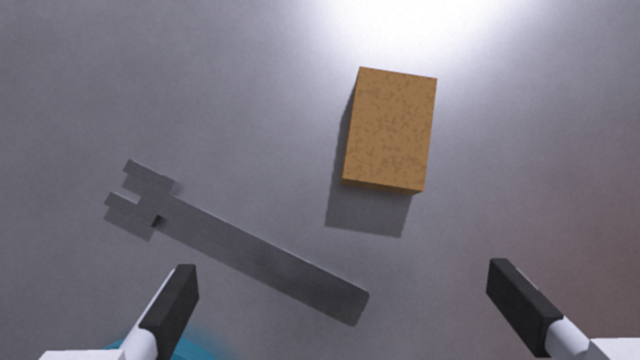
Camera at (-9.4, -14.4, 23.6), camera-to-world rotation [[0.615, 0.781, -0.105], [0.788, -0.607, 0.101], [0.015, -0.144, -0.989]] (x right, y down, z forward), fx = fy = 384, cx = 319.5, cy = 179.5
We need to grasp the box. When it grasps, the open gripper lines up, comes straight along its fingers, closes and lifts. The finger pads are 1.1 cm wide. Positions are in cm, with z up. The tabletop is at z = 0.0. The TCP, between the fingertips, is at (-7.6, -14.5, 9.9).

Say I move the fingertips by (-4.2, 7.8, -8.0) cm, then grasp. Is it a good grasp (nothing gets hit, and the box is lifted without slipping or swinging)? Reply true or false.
true

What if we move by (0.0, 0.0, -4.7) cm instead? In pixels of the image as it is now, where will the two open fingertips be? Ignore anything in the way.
(228, 269) and (442, 265)

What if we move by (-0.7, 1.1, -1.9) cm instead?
(224, 243) and (475, 238)
